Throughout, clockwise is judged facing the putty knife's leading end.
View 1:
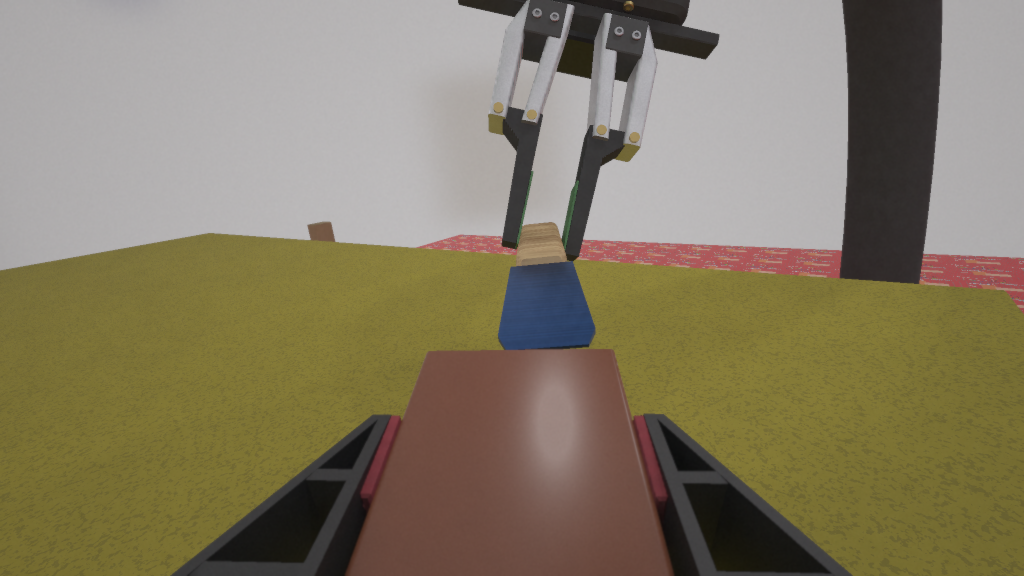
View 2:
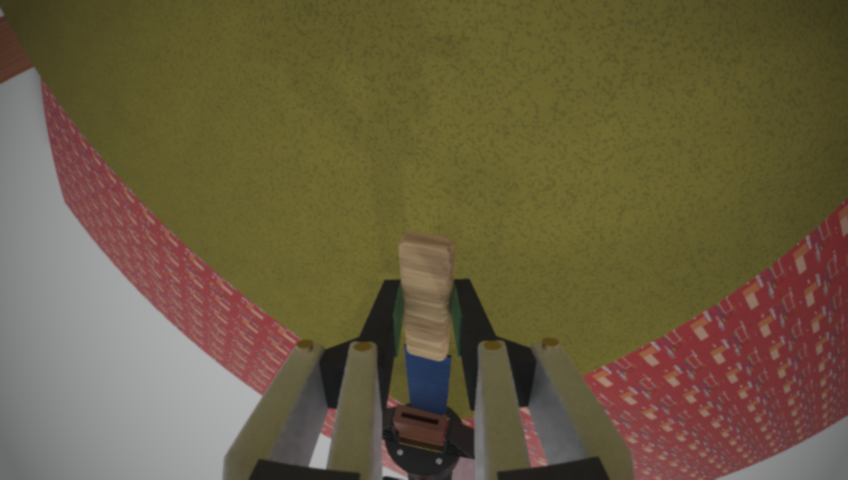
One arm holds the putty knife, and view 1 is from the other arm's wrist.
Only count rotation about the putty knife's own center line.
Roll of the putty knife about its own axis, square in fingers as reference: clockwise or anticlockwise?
Anticlockwise
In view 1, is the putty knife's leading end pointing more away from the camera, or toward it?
Toward
